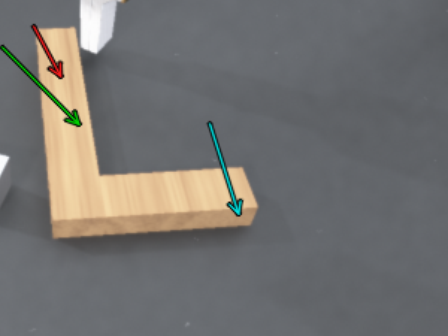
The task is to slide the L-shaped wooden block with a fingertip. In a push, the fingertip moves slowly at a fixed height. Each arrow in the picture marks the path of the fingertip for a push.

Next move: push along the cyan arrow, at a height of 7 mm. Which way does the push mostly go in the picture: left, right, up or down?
down

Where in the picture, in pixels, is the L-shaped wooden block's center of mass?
(97, 142)

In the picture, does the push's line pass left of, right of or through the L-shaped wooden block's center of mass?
Right of it

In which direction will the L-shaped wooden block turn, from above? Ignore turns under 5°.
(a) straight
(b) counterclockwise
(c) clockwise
c
